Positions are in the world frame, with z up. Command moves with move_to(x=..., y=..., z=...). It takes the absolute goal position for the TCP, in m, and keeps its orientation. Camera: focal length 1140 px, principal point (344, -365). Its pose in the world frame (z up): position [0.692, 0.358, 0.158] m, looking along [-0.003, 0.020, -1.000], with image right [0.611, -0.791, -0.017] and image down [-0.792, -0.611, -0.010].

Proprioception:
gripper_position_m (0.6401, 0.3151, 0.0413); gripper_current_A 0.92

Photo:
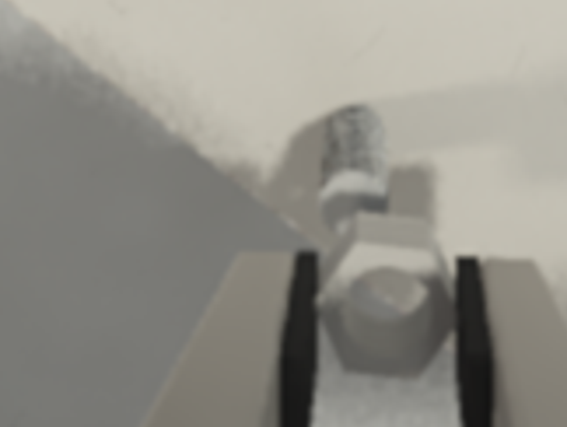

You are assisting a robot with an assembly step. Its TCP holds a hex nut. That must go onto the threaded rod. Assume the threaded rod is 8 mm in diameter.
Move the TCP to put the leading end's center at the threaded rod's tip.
move_to(x=0.6409, y=0.3202, z=0.0343)
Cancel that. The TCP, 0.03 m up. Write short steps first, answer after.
Now at (0.6401, 0.3151, 0.0413)
Move by (0.0000, 0.0000, 0.0300)
x: 0.6401 + 0.0000 = 0.6401
y: 0.3151 + 0.0000 = 0.3151
z: 0.0413 + 0.0300 = 0.0713
Final answer: move_to(x=0.6401, y=0.3151, z=0.0713)
